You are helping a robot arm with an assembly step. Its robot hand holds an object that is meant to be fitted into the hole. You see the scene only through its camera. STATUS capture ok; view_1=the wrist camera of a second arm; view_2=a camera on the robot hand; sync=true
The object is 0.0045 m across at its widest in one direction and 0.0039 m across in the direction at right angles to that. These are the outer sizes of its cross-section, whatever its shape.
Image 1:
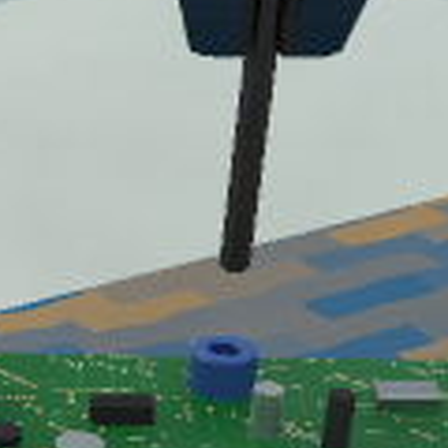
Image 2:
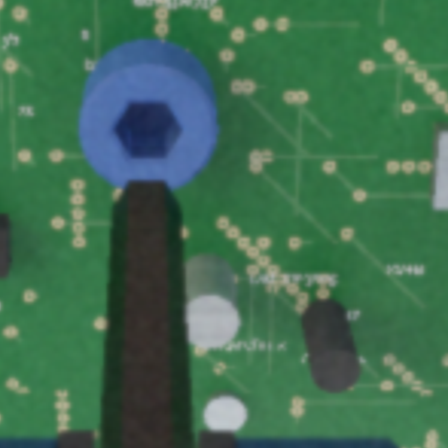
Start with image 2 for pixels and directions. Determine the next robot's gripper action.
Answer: It's lined up and straight, so push it straight in.
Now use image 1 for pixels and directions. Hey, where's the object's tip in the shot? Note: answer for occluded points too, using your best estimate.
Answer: (234, 267)
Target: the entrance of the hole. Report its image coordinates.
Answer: (224, 348)
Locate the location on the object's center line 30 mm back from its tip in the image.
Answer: (259, 68)
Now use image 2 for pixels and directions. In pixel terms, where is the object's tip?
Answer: (146, 205)
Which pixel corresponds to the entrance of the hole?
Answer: (148, 132)
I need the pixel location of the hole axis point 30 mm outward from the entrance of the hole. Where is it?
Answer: (143, 330)
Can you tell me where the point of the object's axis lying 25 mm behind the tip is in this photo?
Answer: (146, 413)
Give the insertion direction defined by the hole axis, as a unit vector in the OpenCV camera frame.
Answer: [0.01, -0.39, 0.92]
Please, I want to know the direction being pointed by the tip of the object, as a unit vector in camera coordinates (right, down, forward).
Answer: [0.00, -0.39, 0.92]
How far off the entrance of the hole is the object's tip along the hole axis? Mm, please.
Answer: 13.2 mm
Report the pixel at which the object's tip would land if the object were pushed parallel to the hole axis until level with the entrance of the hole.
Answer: (148, 132)
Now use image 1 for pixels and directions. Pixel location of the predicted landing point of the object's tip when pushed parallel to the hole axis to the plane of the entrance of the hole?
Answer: (224, 348)
